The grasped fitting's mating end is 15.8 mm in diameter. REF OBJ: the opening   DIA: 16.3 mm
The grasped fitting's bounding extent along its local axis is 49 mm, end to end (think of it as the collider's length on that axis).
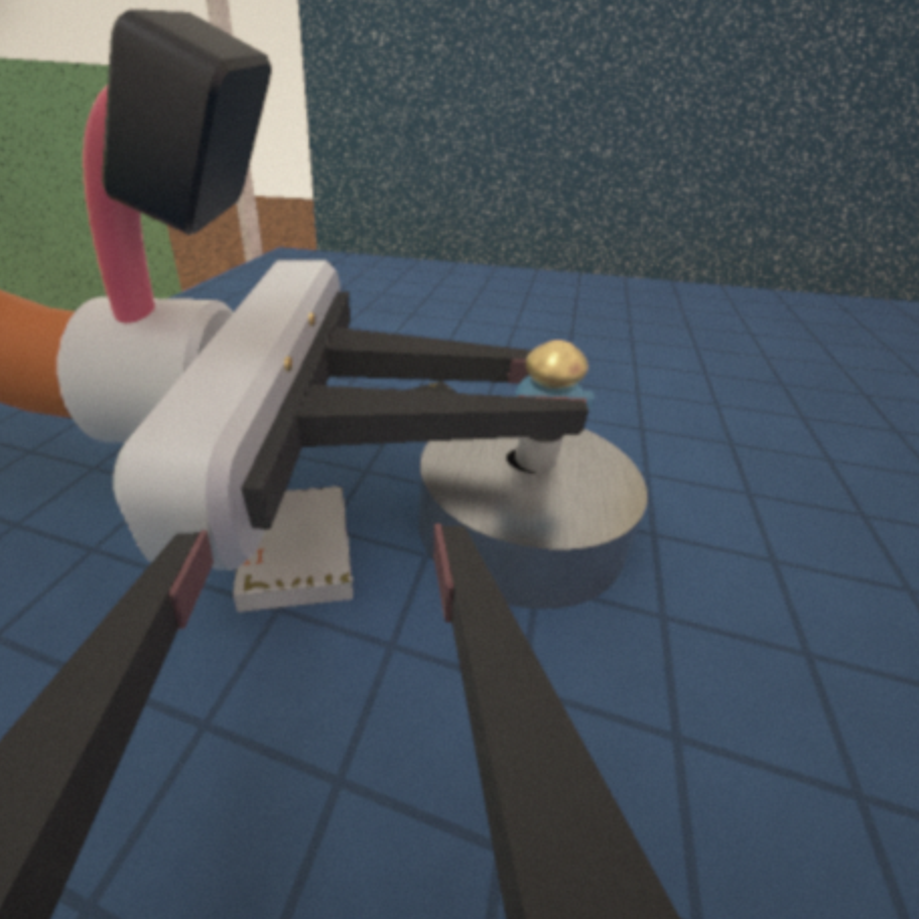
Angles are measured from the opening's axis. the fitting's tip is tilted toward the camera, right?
no
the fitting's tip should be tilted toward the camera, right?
yes
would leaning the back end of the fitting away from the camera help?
yes
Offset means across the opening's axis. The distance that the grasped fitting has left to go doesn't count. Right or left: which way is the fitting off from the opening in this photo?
It's off to the right.
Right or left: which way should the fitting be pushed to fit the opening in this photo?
It should be pushed to the left.
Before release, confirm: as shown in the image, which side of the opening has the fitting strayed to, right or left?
Right
